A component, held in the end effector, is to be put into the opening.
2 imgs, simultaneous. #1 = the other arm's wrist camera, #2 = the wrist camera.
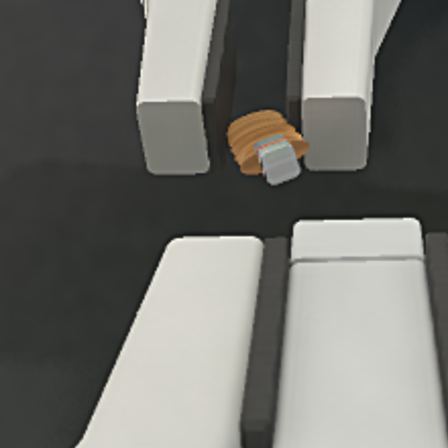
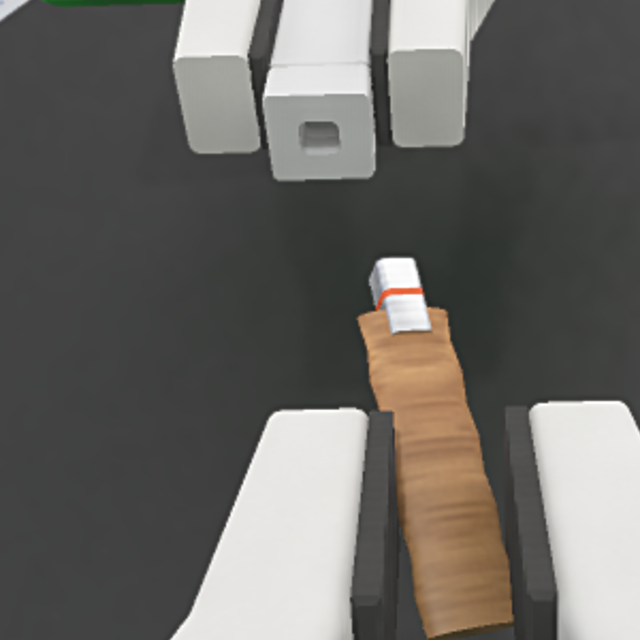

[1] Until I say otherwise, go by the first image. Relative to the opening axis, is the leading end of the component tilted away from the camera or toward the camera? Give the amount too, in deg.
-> toward, 18°
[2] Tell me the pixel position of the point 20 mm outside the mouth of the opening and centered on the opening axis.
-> [356, 180]
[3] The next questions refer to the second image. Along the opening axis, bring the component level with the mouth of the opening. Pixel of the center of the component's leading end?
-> [395, 136]
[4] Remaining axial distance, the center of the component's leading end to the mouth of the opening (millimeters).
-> 24.6 mm
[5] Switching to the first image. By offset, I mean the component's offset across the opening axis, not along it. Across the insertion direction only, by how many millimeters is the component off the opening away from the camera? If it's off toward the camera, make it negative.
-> +0.9 mm
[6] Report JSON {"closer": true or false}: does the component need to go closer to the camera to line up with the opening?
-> {"closer": true}
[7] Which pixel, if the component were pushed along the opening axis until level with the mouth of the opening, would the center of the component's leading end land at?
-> [265, 278]
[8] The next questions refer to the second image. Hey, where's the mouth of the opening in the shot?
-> [319, 138]
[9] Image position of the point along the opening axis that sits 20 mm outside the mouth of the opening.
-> [306, 242]
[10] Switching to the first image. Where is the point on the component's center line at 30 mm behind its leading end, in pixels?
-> [256, 129]
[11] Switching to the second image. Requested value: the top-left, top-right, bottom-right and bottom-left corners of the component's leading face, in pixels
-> [376, 258], [416, 257], [406, 279], [367, 281]
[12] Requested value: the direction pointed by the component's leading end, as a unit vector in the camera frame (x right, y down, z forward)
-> [-0.22, -0.79, 0.58]
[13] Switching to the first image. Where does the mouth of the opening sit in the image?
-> [358, 275]
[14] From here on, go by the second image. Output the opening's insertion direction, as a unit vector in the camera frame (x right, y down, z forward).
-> [-0.02, -0.61, 0.80]
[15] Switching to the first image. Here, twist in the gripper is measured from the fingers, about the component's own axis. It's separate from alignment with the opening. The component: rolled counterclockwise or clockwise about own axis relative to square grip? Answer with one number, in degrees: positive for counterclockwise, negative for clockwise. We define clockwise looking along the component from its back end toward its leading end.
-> -17
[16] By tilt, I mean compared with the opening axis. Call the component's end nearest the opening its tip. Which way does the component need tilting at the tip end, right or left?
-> Left
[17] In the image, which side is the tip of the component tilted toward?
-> Right
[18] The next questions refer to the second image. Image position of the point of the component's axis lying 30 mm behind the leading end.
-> [456, 547]
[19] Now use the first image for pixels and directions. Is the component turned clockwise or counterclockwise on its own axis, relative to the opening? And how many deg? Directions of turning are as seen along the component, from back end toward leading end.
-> clockwise, 15°
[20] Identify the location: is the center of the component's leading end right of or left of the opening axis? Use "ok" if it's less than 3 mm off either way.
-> left
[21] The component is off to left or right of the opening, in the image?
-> Left
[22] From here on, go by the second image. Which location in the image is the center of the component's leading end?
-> [391, 269]
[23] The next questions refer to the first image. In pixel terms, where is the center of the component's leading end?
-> [280, 165]
